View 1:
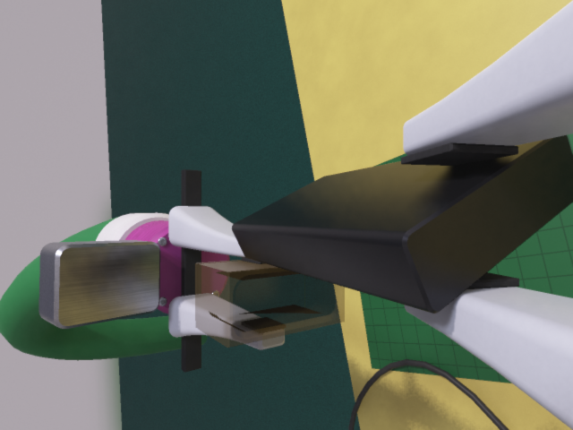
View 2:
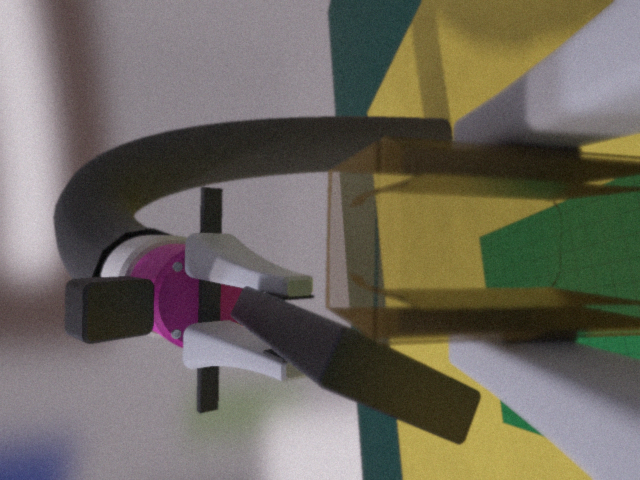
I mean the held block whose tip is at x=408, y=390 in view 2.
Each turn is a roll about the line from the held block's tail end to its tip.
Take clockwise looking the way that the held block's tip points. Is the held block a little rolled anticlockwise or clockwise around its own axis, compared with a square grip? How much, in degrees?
Anticlockwise, 26°
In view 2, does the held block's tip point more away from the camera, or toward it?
Toward
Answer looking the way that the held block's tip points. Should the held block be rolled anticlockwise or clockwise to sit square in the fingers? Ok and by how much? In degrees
Clockwise, 26°
